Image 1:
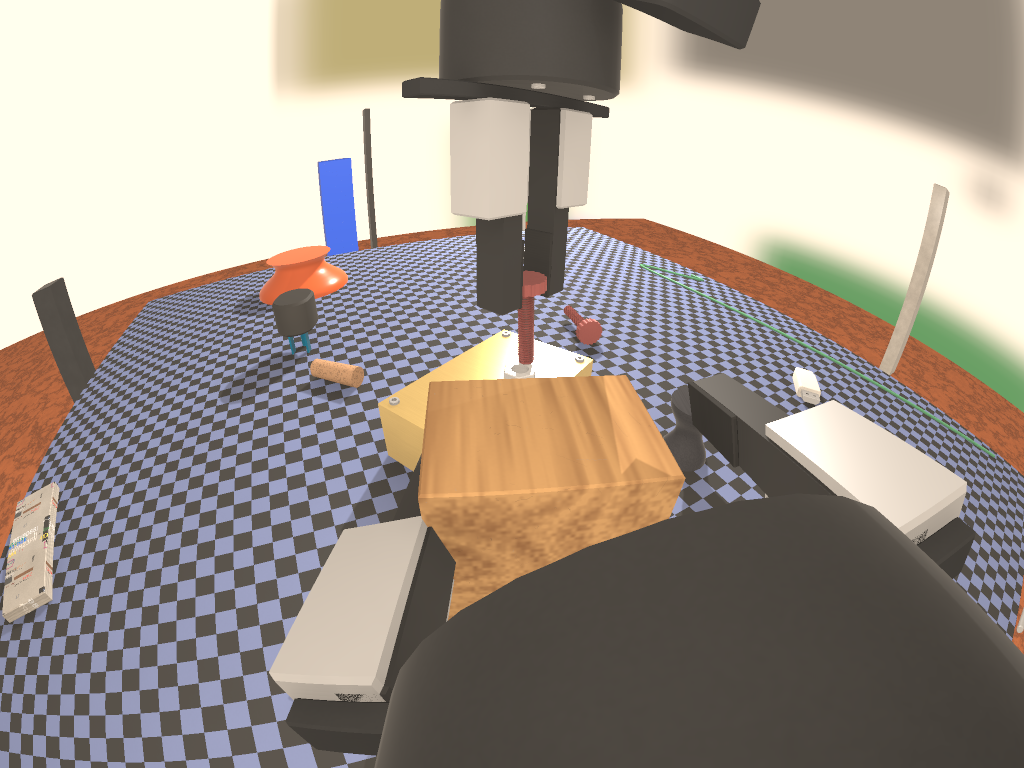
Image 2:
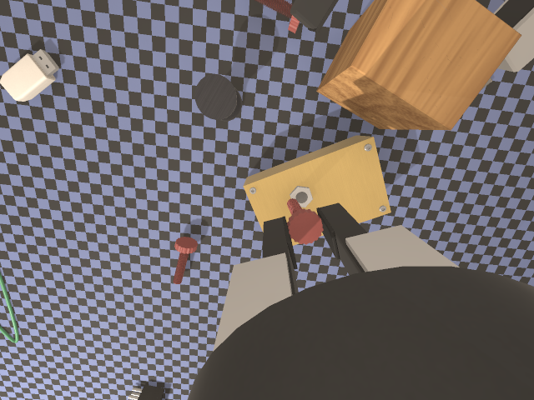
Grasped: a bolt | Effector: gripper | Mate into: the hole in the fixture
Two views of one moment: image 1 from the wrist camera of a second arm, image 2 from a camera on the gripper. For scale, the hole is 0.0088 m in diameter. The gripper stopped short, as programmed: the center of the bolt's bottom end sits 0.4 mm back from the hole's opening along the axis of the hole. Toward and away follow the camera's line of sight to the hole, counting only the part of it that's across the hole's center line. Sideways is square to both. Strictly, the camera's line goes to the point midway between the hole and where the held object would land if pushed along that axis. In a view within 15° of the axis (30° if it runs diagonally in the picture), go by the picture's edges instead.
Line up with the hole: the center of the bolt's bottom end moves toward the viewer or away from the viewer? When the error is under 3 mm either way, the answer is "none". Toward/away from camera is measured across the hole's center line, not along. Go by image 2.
none

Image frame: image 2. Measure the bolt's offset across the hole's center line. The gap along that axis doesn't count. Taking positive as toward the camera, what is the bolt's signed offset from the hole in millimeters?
-1 mm

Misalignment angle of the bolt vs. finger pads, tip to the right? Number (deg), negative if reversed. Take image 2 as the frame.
-4

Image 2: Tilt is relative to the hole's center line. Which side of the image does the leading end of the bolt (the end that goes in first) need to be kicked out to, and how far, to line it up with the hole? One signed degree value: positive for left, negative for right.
-3°
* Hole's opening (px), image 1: [520, 368]
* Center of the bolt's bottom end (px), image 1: [526, 360]
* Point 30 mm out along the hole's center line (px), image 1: [522, 311]
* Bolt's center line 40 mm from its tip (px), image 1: [525, 286]
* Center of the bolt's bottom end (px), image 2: [292, 203]
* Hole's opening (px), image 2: [301, 197]
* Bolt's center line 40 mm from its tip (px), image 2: [304, 225]
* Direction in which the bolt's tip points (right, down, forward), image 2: [-0.06, -0.29, 0.95]
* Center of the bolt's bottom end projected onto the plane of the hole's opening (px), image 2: [292, 203]
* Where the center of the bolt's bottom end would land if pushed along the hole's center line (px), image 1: [526, 361]
